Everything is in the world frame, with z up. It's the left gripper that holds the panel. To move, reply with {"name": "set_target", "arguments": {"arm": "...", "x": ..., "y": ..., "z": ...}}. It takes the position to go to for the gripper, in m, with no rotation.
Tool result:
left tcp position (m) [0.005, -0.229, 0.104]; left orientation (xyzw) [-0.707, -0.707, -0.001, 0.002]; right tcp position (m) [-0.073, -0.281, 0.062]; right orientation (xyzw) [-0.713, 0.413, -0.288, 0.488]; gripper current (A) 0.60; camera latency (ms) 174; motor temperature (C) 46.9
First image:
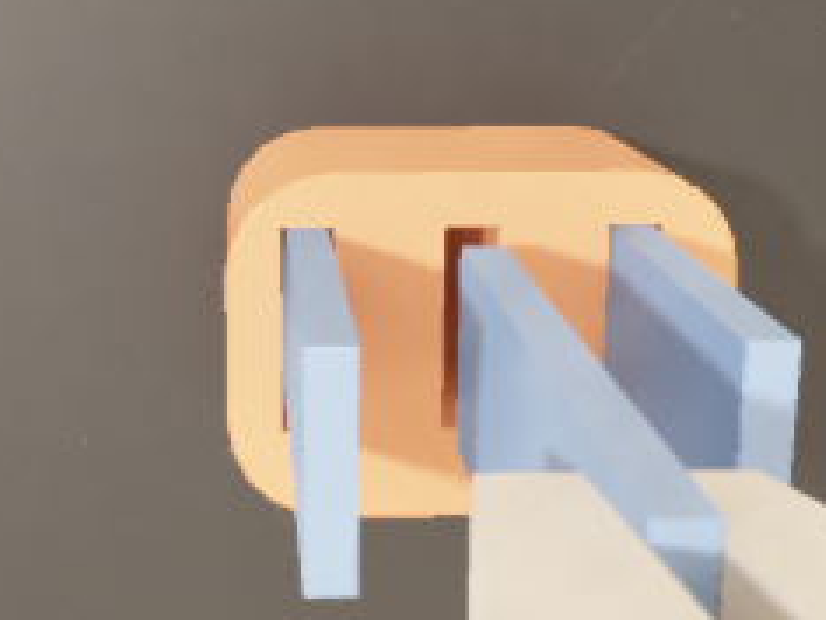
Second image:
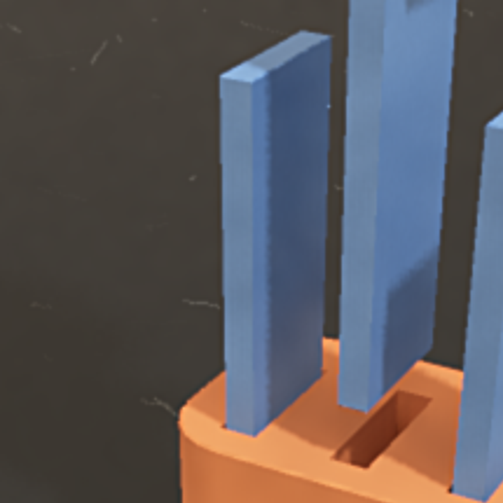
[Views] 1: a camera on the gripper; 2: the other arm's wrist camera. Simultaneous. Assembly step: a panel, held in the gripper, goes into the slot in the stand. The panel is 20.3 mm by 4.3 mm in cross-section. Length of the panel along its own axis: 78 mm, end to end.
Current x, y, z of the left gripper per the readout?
[0.005, -0.229, 0.104]

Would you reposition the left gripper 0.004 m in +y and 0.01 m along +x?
{"name": "set_target", "arguments": {"arm": "left", "x": 0.015, "y": -0.225, "z": 0.104}}

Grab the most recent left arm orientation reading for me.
[-0.707, -0.707, -0.001, 0.002]
